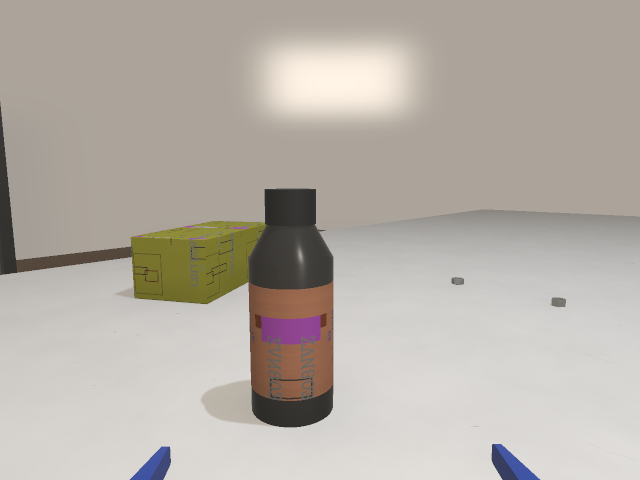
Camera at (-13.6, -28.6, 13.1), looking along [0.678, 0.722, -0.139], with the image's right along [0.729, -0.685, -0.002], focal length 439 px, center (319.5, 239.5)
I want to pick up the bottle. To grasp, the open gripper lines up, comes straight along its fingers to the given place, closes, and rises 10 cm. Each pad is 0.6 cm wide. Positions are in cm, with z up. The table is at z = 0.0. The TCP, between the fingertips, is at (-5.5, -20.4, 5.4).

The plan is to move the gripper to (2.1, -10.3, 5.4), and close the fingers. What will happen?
It's held firmly, and lifts cleanly.

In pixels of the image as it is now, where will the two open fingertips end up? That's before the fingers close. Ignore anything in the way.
(220, 316) and (381, 315)
